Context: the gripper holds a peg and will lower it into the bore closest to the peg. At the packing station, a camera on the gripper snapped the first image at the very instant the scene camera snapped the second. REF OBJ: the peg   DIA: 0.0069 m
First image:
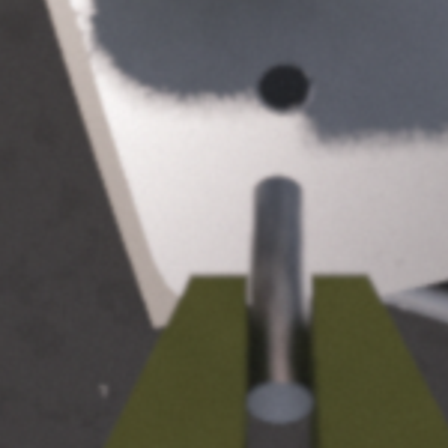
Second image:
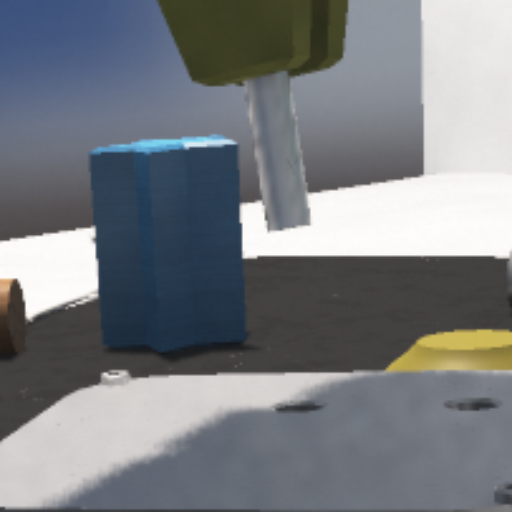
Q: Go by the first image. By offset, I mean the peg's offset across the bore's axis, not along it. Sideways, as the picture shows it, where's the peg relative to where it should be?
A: Too far left
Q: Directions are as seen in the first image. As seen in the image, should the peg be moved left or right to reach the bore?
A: Right
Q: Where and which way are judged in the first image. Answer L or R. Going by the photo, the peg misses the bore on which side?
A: L
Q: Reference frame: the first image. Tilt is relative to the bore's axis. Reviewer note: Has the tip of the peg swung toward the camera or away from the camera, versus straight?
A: The tip has swung 8.3° toward the camera.
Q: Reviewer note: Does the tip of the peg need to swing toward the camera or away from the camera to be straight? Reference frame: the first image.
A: The tip needs to swing 8.3° away from the camera.
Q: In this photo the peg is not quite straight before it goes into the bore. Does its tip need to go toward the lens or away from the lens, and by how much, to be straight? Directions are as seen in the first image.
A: Away from the lens, 8.3°
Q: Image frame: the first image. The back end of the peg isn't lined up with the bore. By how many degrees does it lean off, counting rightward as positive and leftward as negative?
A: -4.7°
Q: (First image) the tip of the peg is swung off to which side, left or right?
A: right
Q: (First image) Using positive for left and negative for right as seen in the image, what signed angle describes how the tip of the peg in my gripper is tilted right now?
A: -4.7°
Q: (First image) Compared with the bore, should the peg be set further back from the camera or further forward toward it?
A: Further forward
